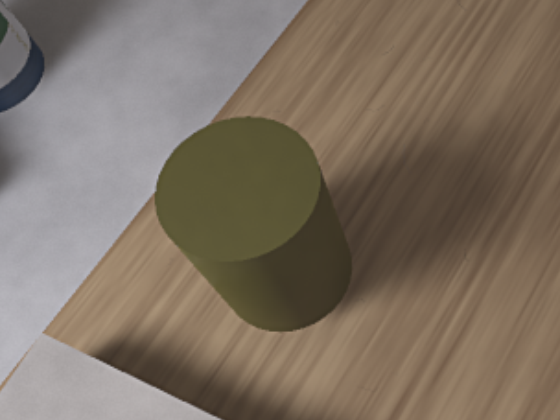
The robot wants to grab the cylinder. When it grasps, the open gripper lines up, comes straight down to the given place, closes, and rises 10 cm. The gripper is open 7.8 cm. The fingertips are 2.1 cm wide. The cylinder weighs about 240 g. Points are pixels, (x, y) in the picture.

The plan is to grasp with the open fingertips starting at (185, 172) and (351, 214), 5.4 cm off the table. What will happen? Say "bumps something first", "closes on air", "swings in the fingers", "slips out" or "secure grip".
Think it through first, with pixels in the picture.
Way in: clear.
The fingers overlap it by 2.8 cm from their tips.
Width at the pads: 6.4 cm
Once gripped, the pads press on it about 5° from head-on.
Weight: about 240 g
Center of mass: (265, 232), 1.3 cm horizontally from the middle of where it's gripped
The pads can hold that.
Answer: secure grip
